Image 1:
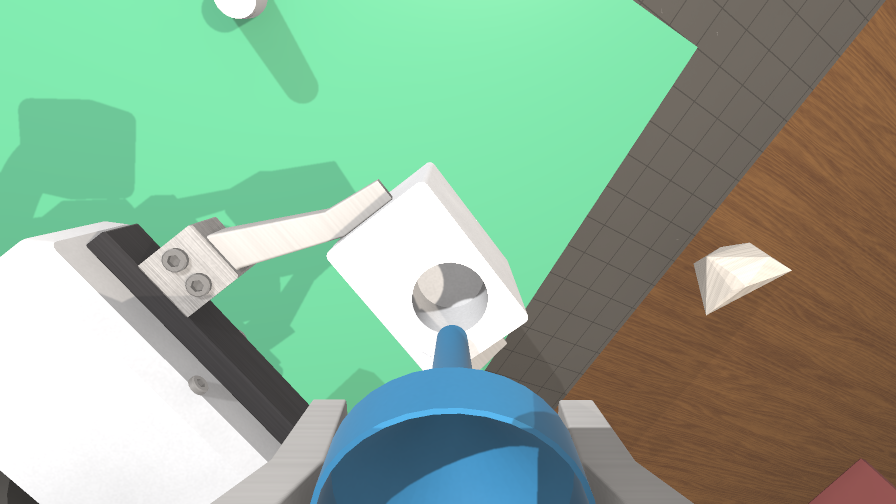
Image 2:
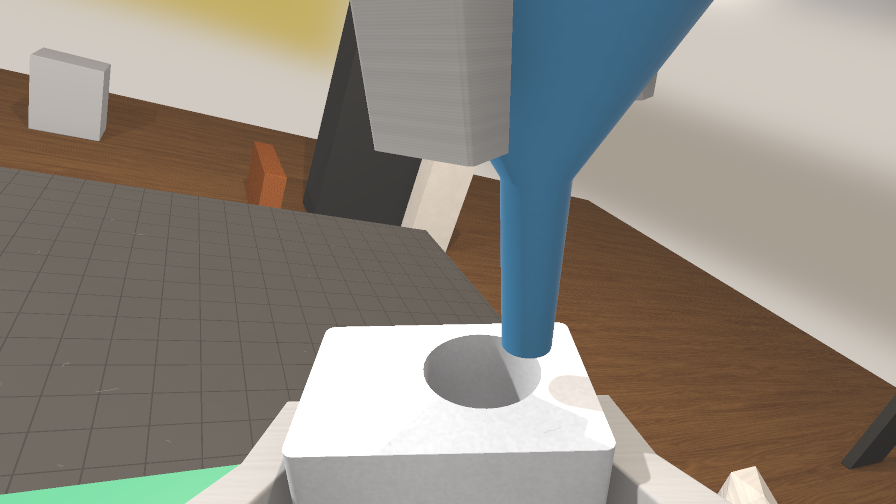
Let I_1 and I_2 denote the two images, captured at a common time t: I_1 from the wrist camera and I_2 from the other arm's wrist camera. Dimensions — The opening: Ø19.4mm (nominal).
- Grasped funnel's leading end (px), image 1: (452, 339)
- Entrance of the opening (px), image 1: (449, 299)
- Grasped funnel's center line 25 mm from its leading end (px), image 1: (452, 394)
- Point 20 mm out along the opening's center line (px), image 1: (449, 332)
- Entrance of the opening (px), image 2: (481, 367)
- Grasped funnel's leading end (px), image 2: (526, 343)
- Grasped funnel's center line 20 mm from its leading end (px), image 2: (533, 219)
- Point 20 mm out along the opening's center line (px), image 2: (483, 258)
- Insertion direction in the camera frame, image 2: [0.02, 0.91, 0.41]
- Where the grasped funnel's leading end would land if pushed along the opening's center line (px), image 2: (524, 383)
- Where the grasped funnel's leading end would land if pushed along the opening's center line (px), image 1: (452, 326)
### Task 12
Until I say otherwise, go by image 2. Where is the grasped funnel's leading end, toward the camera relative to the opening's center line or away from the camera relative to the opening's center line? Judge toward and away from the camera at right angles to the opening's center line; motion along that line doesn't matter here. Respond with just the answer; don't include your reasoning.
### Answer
Toward
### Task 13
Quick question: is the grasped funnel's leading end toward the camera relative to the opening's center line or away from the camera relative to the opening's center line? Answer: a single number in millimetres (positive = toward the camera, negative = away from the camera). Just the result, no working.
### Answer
+3
